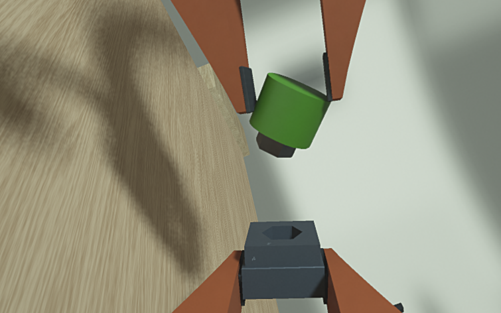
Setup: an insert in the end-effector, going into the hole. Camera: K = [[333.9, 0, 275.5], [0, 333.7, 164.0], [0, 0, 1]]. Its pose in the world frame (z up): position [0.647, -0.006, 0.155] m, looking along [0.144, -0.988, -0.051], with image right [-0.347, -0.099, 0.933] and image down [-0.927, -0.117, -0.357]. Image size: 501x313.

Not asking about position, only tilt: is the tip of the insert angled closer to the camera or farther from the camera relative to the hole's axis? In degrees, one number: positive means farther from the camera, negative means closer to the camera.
+13
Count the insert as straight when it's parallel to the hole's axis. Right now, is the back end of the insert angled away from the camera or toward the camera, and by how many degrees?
Toward the camera, 13 degrees
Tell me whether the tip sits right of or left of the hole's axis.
Left
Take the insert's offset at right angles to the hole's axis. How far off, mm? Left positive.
2.8 mm
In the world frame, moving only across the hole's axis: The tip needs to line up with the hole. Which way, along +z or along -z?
+z
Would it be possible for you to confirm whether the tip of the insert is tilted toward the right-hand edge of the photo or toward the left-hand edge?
It is tilted toward the left-hand edge.
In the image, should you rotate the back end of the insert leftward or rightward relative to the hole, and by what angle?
Leftward, 24°
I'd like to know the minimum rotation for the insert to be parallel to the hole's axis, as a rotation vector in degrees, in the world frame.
[-3, 24, -12]
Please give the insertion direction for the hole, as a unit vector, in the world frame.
[-0.90, -0.30, -0.33]
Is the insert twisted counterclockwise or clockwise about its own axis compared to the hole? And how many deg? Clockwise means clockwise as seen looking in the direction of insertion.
Clockwise, 15°
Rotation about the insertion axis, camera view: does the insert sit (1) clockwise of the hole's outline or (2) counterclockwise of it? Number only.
1
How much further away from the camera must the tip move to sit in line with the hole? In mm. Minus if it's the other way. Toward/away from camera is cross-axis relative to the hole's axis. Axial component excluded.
-0.8
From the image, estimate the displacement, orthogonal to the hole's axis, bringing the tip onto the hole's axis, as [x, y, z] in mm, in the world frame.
[-1.1, 0.5, 2.6]
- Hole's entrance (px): [282, 232]
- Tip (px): [273, 149]
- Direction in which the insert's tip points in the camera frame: [-0.38, 0.85, 0.37]
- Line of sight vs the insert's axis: 71°
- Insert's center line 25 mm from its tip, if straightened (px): [271, 92]
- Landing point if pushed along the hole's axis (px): [276, 231]
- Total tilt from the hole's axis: 27°
